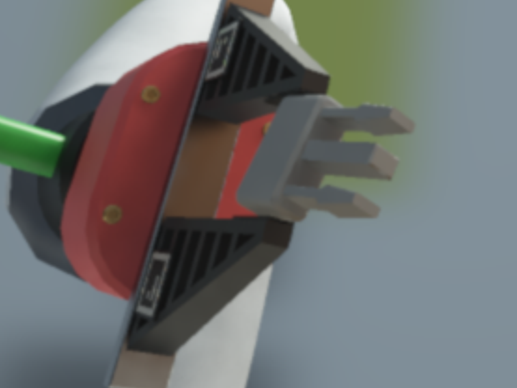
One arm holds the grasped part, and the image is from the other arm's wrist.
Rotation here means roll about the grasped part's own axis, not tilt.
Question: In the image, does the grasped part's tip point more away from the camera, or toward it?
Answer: toward

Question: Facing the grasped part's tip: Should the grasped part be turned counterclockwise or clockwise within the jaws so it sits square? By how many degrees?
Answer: counterclockwise, 12°
